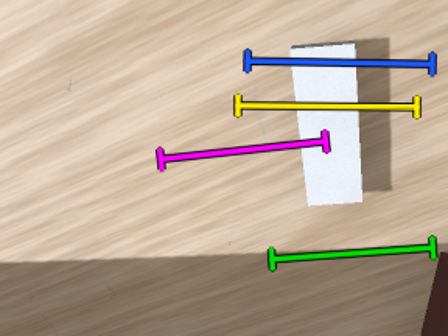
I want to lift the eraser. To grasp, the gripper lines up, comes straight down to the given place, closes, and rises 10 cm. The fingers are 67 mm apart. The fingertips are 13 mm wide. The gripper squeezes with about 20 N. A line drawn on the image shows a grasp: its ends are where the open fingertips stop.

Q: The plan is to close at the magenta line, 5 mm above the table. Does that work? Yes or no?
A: No
